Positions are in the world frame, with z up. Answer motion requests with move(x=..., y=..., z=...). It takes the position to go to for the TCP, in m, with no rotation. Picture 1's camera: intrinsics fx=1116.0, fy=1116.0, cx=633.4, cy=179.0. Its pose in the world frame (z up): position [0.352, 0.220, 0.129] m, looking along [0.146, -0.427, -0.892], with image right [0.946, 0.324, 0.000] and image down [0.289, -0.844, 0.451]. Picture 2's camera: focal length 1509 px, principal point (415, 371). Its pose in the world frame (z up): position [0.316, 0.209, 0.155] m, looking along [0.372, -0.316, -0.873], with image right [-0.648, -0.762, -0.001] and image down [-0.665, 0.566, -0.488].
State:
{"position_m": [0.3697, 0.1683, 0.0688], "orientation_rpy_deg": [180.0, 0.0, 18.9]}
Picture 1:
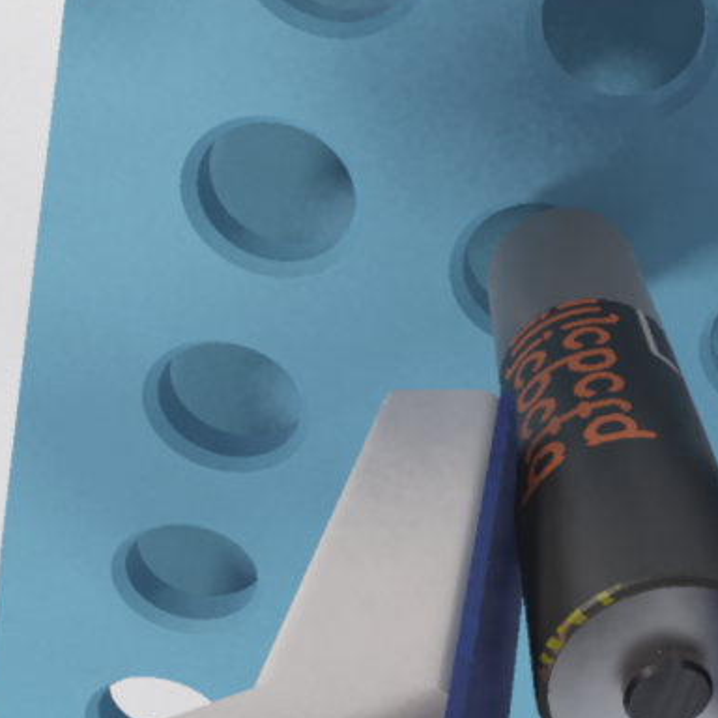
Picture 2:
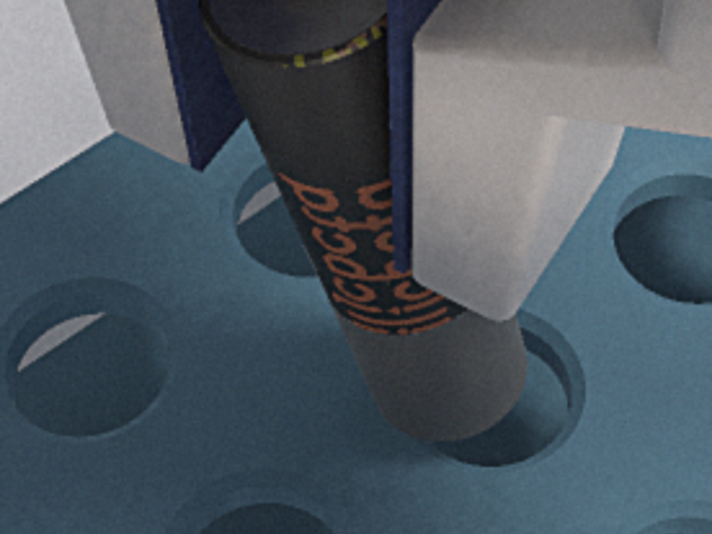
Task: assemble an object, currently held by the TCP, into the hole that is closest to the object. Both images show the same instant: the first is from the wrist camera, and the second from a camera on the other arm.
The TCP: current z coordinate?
0.0688
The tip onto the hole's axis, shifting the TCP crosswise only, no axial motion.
move(x=0.3680, y=0.1647, z=0.0688)
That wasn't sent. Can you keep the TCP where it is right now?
move(x=0.3697, y=0.1683, z=0.0688)
